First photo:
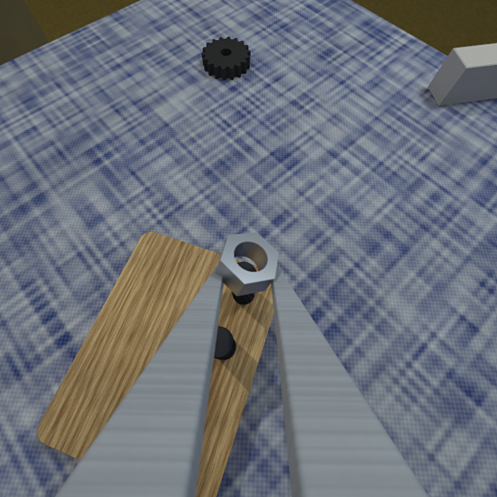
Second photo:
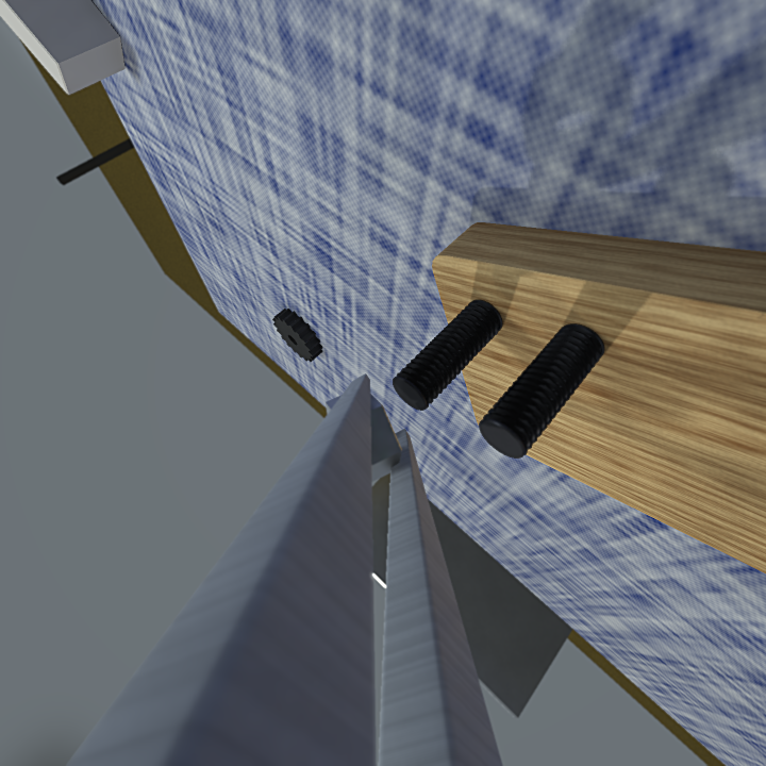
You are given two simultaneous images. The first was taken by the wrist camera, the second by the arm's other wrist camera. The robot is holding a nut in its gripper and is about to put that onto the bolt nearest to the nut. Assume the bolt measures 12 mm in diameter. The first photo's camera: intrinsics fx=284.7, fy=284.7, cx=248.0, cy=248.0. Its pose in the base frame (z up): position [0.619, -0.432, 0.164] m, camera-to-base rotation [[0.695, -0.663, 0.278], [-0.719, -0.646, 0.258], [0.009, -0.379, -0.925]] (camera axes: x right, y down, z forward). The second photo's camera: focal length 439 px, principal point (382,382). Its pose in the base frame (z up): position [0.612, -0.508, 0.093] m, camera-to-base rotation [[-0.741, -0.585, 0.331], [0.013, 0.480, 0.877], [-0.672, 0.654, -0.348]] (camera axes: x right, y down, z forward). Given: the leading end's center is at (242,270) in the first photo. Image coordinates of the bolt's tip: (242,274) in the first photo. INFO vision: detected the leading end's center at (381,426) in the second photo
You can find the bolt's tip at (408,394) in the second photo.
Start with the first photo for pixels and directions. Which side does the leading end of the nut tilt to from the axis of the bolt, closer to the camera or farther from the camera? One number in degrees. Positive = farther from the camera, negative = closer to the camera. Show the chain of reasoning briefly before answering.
Leading end at (242,270)
10 mm back along its center line: (250,256)
If it were straight, that would be at (242,261)
The difference has a component of 5.0 px farther from the camera
At about 2.75 px/mm, that's 5.0 / 2.75 = 1.8 mm
Its tail end leans asin(1.8 / 10) = 10° that way, so its leading end points closer to the camera
So: -10

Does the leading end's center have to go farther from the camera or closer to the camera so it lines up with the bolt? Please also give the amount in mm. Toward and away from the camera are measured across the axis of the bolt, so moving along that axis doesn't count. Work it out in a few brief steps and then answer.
The first photo: leading end at (242,270), bolt at (242,274)
The second photo: leading end at (381,426), bolt at (408,394)
Let g be the gap along the axis, d the offset away from the first photo's camera, and s the offset to the right in the first photo
s ≈ 0.1 mm
In the first photo it looks 1.5 mm out along the axis: 0.29 g + 0.96 d = 1.5
In the second photo it looks 10.2 mm out along the axis: 0.93 g + 0.33 d - 0.17 s = 10.2
Solving: g = 11.7 mm, d = -2.0 mm
So: 2.0 mm farther

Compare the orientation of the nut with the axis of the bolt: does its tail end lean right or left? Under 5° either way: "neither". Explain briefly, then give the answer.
Leading end at (242,270)
10 mm back along its center line: (250,256)
If it were straight, that would be at (242,261)
The difference has a component of 8.3 px right
At about 2.92 px/mm, that's 8.3 / 2.92 = 2.8 mm
Its tail end leans asin(2.8 / 10) = 16° that way, so its leading end points left
So: right
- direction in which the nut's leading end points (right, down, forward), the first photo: [-0.29, 0.53, 0.80]
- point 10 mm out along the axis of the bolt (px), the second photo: (382,421)
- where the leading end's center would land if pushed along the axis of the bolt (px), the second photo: (412,395)
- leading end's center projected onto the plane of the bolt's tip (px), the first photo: (243,279)

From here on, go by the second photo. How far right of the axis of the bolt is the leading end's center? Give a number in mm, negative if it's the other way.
0.8
